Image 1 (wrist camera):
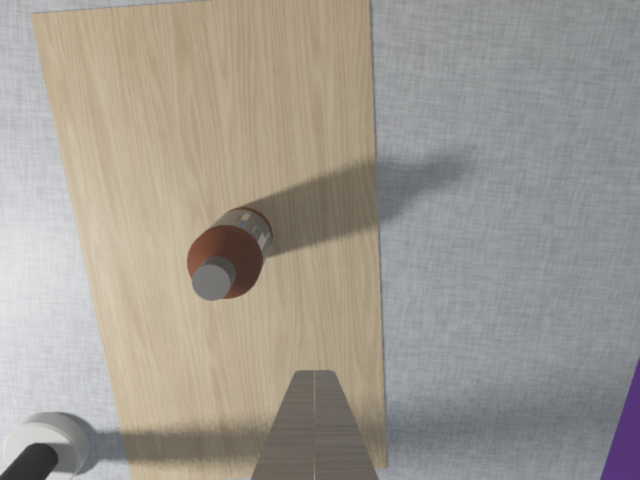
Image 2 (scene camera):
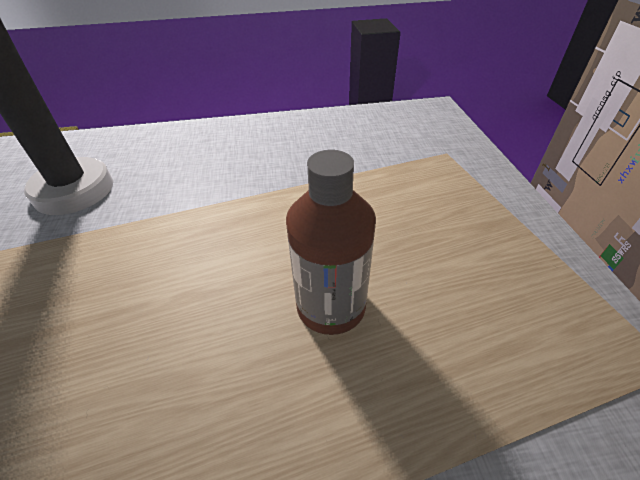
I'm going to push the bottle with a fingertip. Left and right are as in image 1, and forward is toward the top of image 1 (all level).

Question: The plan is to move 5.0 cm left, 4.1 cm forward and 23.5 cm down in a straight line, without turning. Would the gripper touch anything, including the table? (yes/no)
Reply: no
